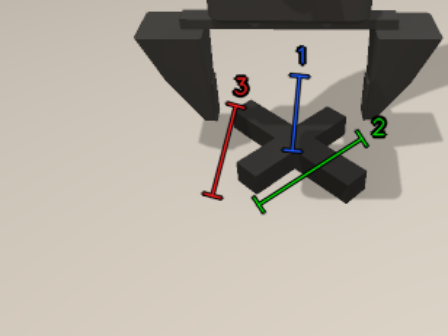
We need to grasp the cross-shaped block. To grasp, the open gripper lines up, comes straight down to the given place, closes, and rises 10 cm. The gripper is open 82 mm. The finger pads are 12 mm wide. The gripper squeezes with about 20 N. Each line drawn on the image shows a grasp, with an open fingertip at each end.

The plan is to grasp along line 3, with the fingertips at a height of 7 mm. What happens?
A finger catches its edge, and pushes it aside.
